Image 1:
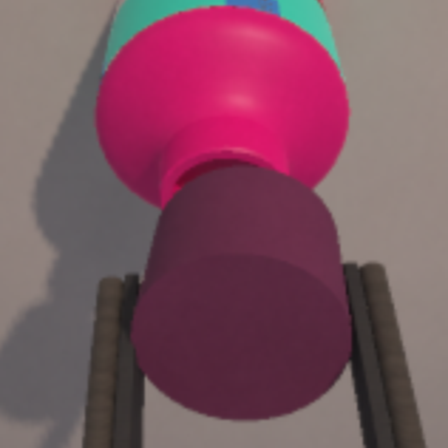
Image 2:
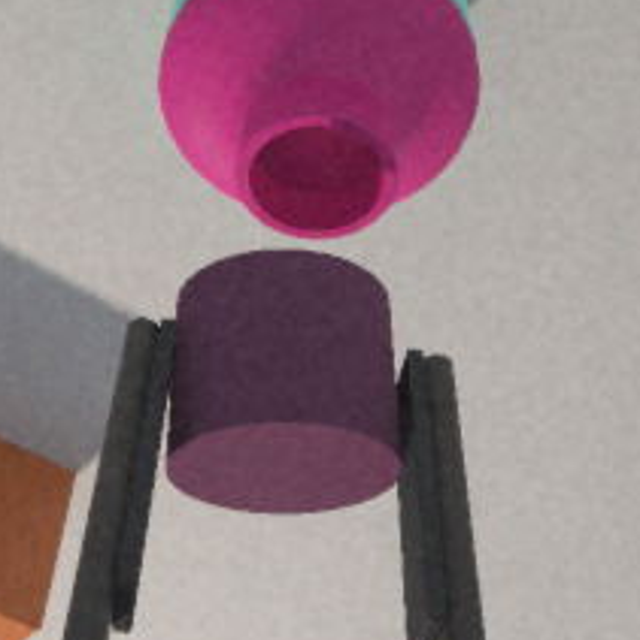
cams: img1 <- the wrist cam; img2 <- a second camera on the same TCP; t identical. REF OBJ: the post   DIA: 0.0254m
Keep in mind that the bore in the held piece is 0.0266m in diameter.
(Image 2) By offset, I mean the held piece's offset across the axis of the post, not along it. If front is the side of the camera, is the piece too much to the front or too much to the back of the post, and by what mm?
Too much to the back, 7.2 mm.
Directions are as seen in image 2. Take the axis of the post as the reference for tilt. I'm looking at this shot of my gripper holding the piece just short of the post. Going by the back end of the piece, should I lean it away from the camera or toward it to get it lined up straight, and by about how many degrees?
Toward the camera, 14°
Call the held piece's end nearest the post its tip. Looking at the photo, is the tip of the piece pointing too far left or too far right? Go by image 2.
It's pointing too far left.
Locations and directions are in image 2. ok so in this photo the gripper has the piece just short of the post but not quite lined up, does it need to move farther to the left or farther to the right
farther to the right
